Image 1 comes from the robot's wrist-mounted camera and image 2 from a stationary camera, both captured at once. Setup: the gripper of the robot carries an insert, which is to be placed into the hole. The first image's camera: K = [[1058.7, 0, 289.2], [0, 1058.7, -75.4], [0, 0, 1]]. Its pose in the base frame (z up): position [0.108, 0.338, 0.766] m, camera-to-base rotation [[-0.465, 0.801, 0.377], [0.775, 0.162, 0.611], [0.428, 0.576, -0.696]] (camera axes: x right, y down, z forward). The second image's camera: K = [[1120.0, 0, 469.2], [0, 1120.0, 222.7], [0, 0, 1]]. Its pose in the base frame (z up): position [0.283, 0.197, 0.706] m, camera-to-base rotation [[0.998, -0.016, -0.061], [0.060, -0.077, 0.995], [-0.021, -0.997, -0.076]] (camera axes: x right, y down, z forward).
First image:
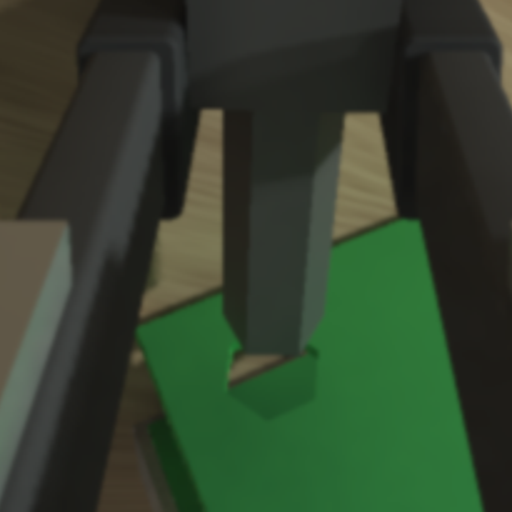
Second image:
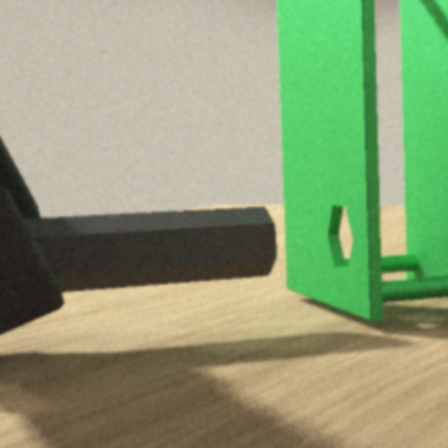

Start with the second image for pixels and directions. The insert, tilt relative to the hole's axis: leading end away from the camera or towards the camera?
Towards
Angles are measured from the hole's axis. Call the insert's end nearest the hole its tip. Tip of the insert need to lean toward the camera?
No
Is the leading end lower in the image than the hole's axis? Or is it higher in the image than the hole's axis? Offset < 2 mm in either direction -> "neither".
neither
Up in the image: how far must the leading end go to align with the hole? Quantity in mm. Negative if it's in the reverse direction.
0
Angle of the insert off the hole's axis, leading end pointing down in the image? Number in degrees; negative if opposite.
0
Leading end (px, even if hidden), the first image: (272, 317)
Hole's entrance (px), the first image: (272, 370)
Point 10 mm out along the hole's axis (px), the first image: (272, 339)
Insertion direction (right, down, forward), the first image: [-0.02, 0.78, 0.63]
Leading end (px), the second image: (269, 240)
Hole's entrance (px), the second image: (339, 237)
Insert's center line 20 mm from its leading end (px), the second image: (180, 246)
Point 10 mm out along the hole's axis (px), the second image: (298, 240)
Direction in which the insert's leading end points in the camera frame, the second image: [0.91, -0.06, 0.41]
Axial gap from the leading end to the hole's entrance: 17 mm
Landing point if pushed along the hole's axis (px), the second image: (339, 236)
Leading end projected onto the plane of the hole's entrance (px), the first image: (272, 372)
